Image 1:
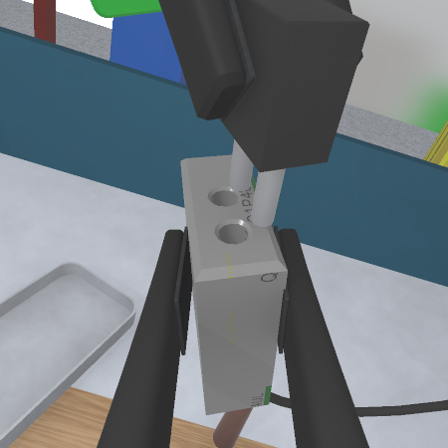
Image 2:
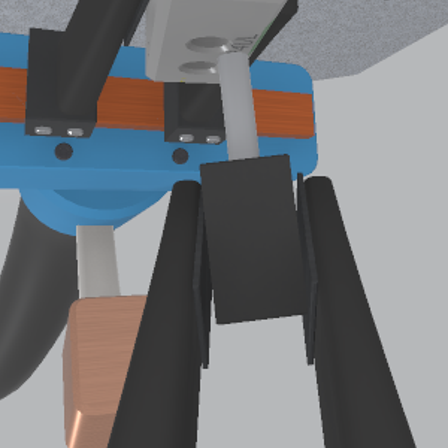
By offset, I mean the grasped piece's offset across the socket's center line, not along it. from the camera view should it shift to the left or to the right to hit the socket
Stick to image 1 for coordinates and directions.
to the left
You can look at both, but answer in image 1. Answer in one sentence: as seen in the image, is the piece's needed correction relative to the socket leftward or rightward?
Its needed correction is leftward.
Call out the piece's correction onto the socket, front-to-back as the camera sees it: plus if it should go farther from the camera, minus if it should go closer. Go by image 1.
-2 mm
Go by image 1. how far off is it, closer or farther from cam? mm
farther, 2 mm
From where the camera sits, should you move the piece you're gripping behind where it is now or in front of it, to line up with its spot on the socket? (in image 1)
In front
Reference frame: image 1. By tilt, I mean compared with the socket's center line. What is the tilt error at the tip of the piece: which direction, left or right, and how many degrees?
Left, 6°
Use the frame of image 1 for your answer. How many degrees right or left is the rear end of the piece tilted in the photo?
6° right.
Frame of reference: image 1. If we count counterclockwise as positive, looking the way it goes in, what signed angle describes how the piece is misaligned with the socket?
13°
